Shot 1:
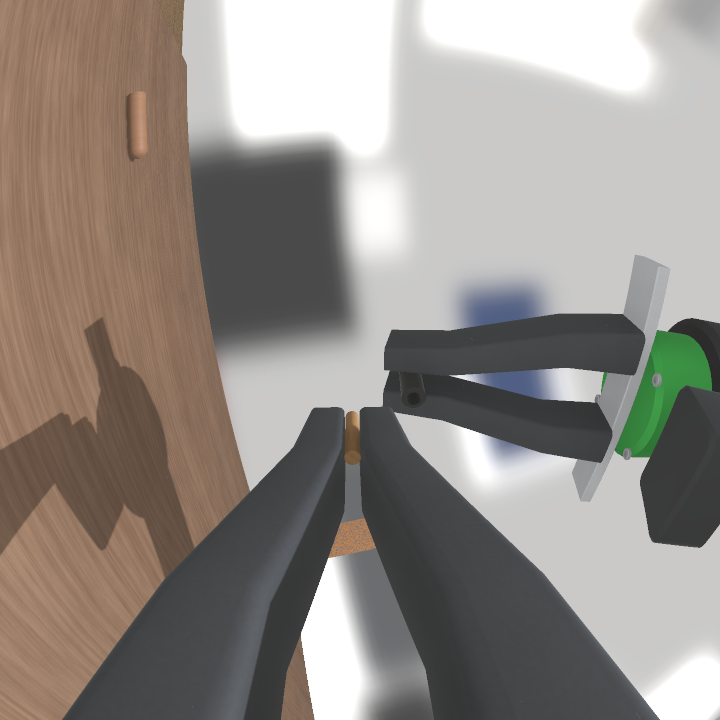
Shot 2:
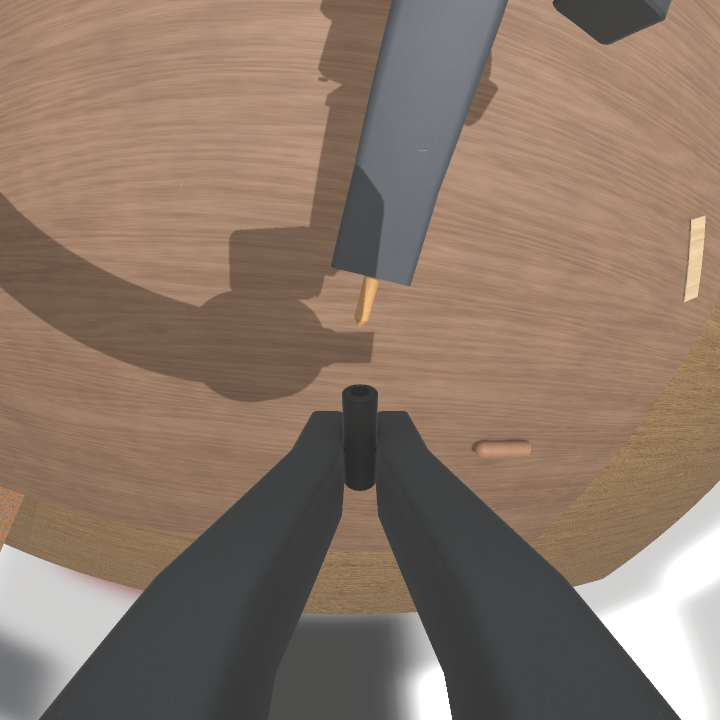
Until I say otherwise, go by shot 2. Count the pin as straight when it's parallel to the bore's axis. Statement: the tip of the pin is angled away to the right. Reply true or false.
false

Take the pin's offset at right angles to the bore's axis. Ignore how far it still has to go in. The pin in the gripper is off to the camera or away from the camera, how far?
Away from the camera, 21.3 mm.

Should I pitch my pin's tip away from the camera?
No.
